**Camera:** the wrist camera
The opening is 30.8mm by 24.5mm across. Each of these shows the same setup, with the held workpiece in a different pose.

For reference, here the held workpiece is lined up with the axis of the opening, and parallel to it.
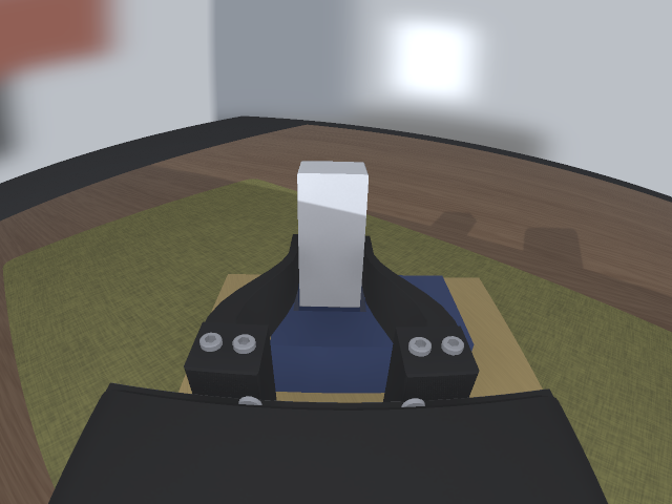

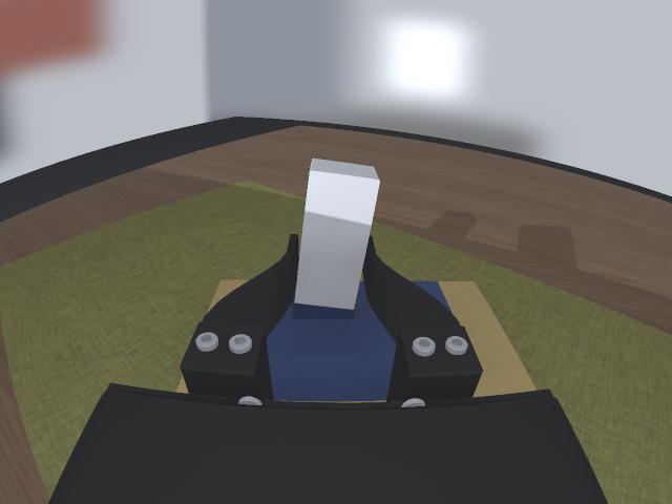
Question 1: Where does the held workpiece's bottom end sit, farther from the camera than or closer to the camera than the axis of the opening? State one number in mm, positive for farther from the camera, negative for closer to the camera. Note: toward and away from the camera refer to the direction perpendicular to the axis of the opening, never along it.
3.3
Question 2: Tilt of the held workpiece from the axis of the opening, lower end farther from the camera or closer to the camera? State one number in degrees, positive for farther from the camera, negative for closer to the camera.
0
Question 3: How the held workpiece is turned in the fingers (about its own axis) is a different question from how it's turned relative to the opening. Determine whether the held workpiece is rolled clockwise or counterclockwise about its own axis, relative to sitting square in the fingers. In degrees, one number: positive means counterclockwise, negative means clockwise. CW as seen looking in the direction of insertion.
0

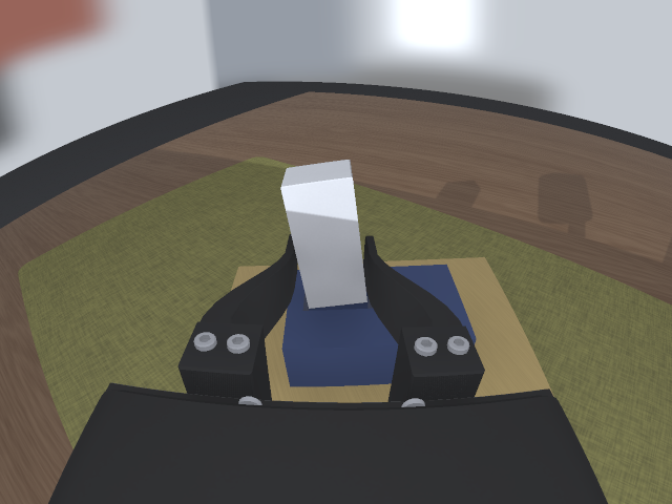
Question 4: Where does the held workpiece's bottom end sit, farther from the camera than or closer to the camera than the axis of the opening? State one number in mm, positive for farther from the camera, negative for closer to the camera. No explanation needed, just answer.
-3.4
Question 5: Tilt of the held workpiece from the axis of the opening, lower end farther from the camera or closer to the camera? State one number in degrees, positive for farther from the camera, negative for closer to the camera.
0
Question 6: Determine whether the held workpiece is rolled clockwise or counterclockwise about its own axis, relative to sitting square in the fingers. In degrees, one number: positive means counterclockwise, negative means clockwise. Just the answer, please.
0

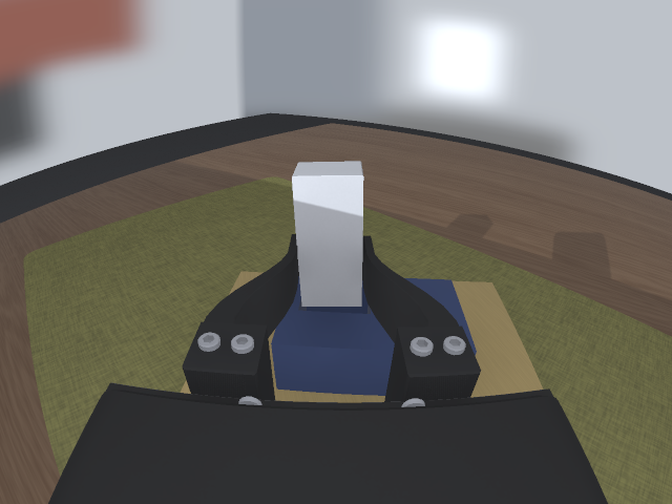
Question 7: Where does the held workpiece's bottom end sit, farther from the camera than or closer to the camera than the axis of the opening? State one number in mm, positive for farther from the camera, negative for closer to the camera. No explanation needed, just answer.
0.2
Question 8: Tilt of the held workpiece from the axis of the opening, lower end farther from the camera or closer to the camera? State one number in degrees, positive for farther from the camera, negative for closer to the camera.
1
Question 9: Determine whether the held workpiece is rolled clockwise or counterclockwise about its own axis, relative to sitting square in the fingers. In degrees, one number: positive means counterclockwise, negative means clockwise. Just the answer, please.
-2

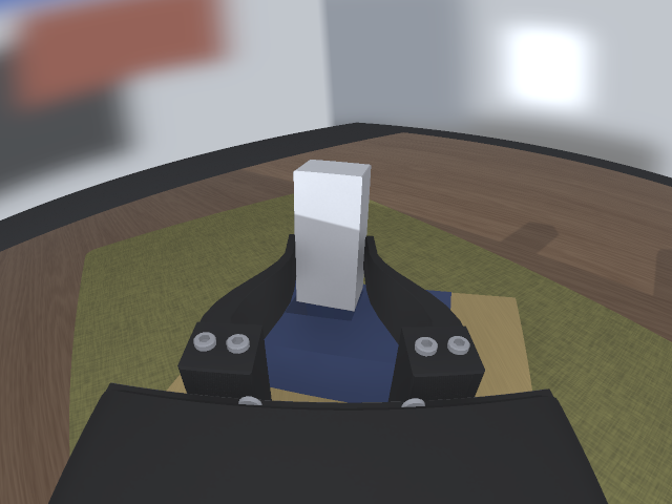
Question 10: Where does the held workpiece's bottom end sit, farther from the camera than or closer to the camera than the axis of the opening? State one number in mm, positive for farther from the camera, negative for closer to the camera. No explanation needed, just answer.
-2.4
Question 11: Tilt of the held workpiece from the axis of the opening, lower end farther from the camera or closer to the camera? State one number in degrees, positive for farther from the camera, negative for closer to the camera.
2
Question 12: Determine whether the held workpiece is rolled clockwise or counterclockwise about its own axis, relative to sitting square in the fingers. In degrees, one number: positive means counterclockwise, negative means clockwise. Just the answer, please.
-15

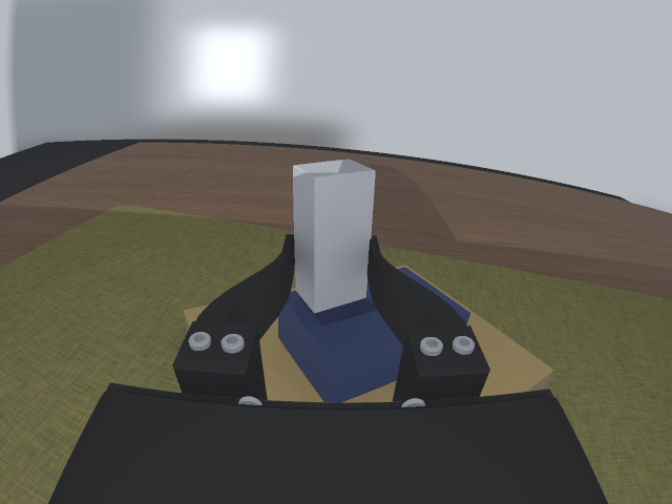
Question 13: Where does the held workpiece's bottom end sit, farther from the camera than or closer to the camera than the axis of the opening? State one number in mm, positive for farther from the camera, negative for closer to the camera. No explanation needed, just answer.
-5.2
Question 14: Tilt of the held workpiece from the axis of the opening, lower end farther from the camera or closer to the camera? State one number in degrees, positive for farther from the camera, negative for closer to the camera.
3
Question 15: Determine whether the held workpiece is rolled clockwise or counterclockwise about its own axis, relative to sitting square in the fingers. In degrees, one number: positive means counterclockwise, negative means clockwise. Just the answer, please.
28

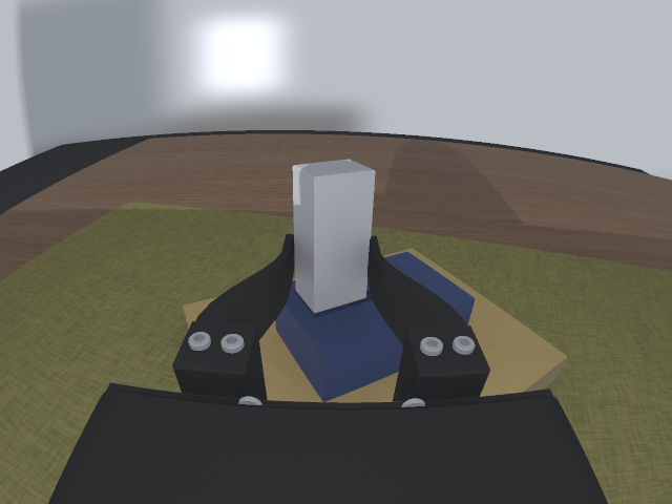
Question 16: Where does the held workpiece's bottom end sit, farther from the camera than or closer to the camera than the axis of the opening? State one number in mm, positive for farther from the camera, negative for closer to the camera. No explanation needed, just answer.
-1.4
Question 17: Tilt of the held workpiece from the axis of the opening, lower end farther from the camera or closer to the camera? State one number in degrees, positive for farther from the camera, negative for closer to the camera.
0
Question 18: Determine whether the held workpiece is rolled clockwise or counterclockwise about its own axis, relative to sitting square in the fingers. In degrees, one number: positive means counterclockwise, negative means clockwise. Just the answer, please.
28

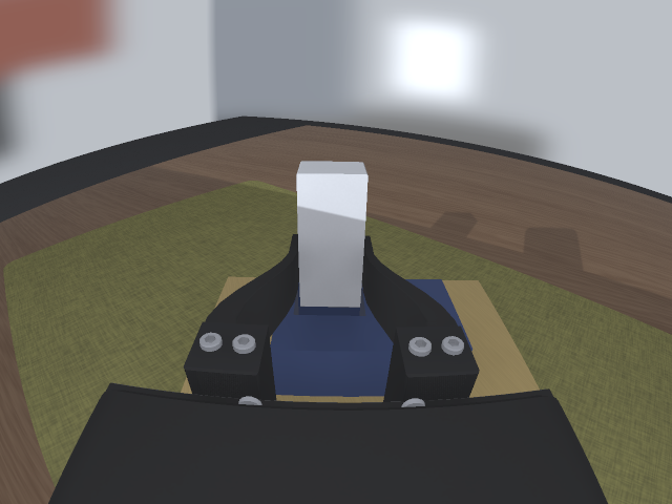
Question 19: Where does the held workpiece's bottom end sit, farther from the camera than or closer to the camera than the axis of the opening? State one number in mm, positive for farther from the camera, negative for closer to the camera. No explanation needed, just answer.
0.2
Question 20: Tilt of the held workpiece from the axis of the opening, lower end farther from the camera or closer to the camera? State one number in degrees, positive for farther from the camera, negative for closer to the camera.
0
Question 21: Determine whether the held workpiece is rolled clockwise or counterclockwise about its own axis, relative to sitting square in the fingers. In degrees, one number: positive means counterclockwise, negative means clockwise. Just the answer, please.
0
